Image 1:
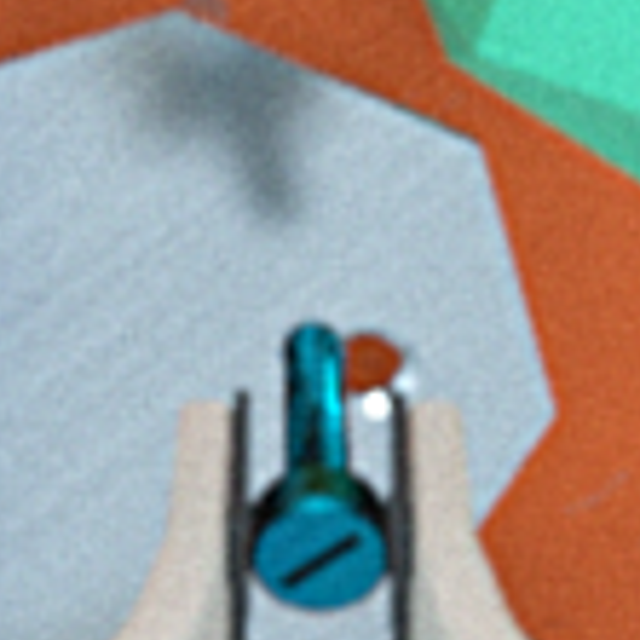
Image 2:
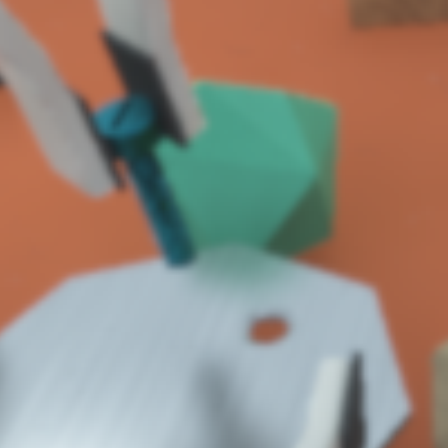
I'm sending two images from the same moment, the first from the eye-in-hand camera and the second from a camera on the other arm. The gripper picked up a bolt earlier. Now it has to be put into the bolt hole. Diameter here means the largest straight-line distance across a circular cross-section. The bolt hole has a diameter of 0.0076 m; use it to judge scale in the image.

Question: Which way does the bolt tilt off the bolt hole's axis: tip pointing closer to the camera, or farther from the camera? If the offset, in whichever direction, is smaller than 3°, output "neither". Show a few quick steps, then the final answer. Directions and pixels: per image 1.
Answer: Tip at (312, 345)
30 mm back along its center line: (320, 545)
If it were straight, that would be at (359, 546)
The difference has a component of 9.1 px closer to the camera
At about 9.94 px/mm, that's 9.1 / 9.94 = 0.9 mm
Its tail end leans asin(0.9 / 30) = 2° that way, so its tip points farther from the camera
Answer: neither
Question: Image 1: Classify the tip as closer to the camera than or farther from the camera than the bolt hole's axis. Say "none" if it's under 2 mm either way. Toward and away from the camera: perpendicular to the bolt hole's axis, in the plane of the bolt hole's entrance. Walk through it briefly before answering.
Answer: Image 1: tip at (312, 345), bolt hole at (367, 371)
Image 2: tip at (181, 259), bolt hole at (267, 325)
Let g be the gap along the axis, d the offset away from image 1's camera, and s the offset to the right in image 1
s ≈ -4.5 mm
In image 1 it looks -3.6 mm out along the axis: 0.56 g + 0.83 d + 0.01 s = -3.6
In image 2 it looks 15.0 mm out along the axis: 0.77 g - 0.49 d + 0.41 s = 15.0
Solving: g = 13.4 mm, d = -13.3 mm
Answer: closer
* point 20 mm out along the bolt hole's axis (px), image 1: (399, 489)
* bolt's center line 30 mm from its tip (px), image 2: (125, 124)
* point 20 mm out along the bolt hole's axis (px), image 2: (247, 238)
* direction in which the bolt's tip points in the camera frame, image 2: [0.17, 0.75, 0.64]
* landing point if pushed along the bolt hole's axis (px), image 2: (197, 315)
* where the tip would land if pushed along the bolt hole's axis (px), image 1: (295, 272)
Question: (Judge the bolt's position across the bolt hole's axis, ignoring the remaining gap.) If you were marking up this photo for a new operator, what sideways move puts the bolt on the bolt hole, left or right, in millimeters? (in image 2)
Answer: Right, 11.8 mm
